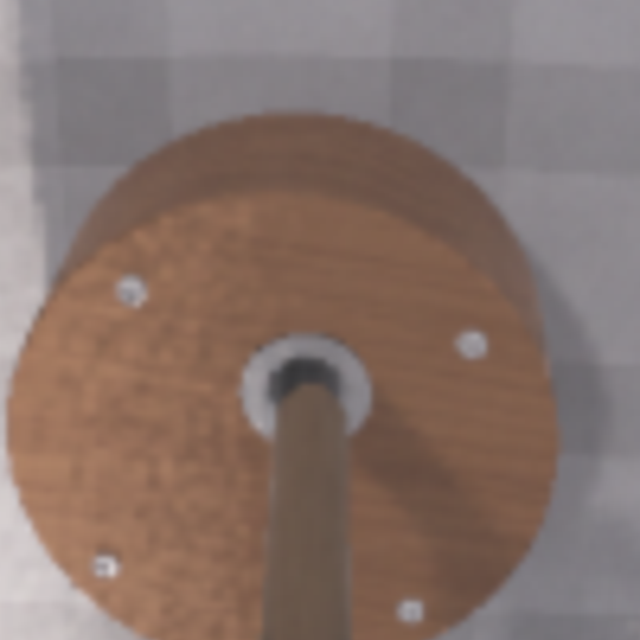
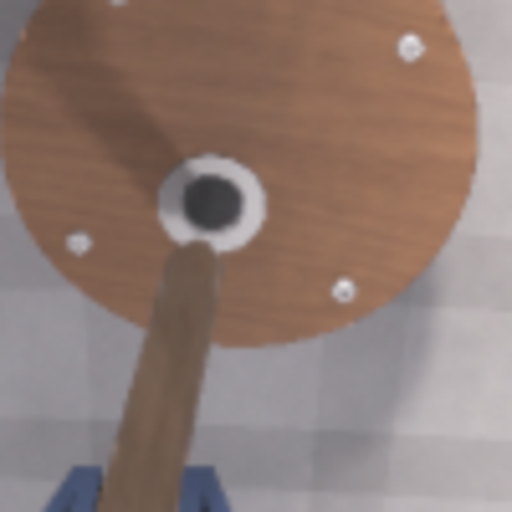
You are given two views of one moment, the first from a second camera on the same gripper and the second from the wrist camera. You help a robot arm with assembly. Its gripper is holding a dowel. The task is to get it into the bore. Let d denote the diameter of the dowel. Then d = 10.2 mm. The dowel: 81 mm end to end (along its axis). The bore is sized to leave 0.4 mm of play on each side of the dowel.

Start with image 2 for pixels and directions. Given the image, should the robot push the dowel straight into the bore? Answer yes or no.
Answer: No. Swing the dowel's rear end 2.7 degrees to the right, pivoting on its tip. Move the dowel 0.001 m to the right and 0.005 m toward the viewer. Then guide it straight in.
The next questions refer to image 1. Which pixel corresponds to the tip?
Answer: (312, 400)
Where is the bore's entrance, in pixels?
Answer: (305, 393)
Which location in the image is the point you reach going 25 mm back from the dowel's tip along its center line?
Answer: (309, 494)
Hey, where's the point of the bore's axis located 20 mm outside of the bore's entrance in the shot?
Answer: (296, 461)
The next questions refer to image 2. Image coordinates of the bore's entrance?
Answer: (211, 205)
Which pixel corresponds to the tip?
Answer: (198, 253)
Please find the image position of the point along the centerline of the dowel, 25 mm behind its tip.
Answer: (181, 323)
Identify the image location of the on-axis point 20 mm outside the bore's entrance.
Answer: (204, 255)
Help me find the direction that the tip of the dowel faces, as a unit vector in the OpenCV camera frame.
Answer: [0.07, -0.65, 0.76]
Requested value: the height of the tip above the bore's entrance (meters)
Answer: 0.011
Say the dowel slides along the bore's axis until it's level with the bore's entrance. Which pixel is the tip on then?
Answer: (202, 227)
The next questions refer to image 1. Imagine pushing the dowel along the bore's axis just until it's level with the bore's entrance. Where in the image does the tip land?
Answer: (316, 367)
